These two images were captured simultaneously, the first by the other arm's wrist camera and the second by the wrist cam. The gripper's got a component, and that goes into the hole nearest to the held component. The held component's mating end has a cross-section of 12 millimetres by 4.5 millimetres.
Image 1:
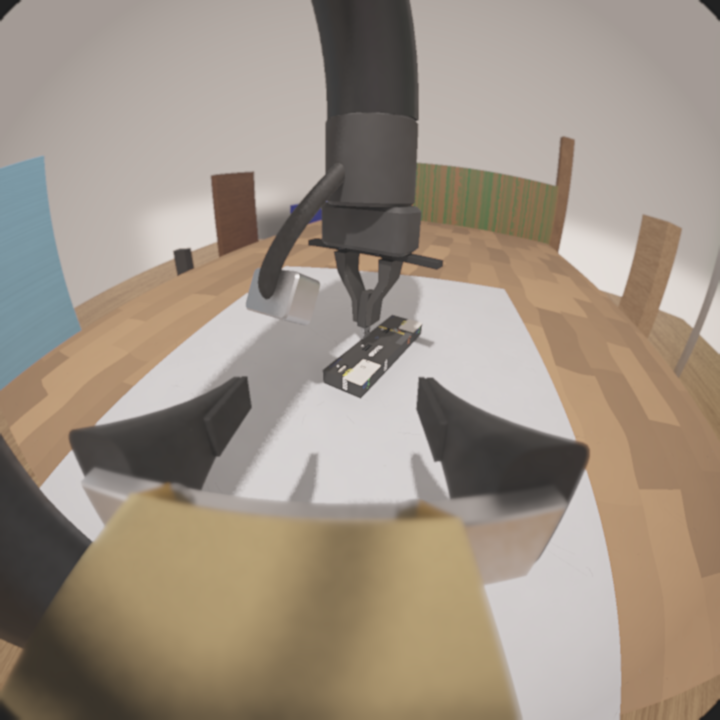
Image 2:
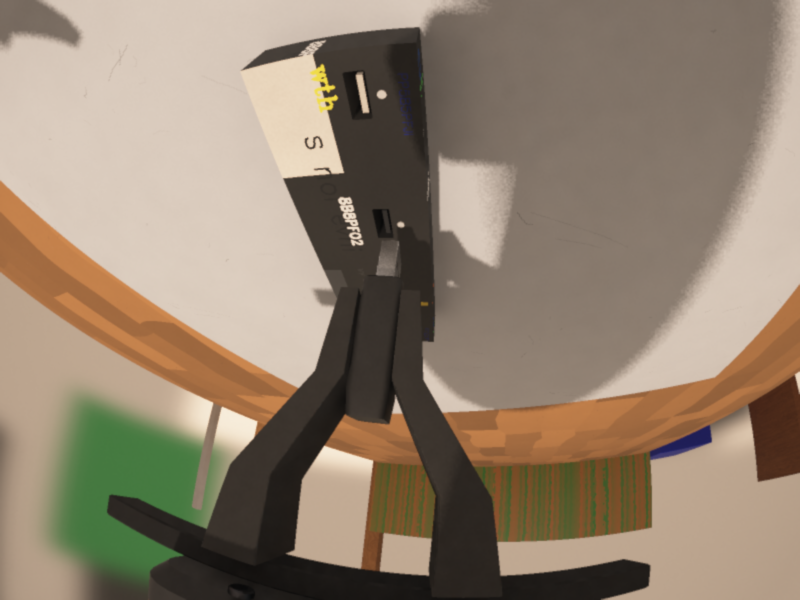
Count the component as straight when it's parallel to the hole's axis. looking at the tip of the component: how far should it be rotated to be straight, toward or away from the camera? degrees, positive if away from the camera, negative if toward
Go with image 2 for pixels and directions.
+7°
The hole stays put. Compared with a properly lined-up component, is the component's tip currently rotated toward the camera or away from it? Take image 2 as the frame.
The tip is rotated 7° toward the camera.
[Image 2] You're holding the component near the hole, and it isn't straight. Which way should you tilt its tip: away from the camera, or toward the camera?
away
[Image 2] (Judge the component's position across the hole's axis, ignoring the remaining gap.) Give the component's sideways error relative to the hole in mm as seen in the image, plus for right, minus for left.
+4 mm
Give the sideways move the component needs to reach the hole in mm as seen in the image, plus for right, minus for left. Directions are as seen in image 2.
-4 mm
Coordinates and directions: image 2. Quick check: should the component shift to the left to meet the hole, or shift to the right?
It should shift to the left.
